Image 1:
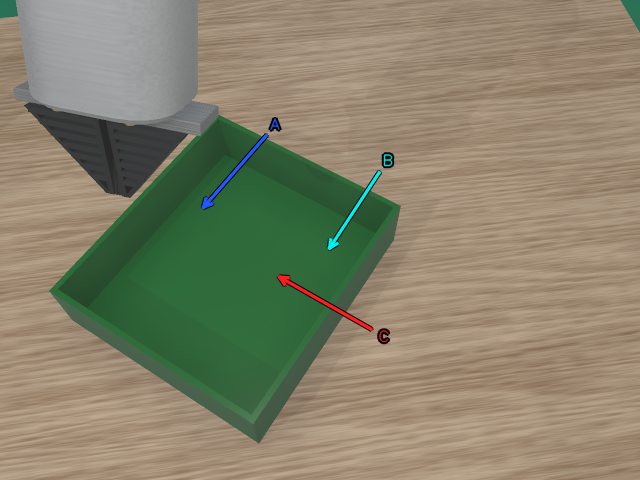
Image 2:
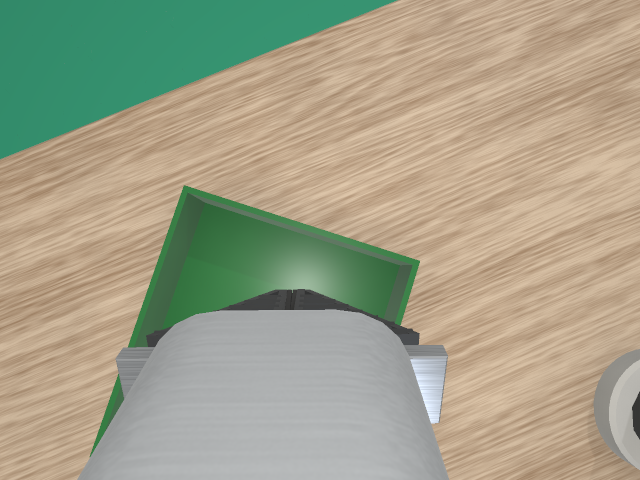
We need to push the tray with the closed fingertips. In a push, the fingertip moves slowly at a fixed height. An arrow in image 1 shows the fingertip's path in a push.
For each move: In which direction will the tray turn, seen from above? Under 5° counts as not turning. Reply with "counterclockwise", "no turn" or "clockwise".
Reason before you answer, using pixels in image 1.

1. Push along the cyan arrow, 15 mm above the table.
Center of mass: (237, 268)
Path: (379, 172) to (329, 248)
Looking along the push, its line passes 50 mm left of the center of mass.
Pushing on the left turns it clockwise.
Answer: clockwise
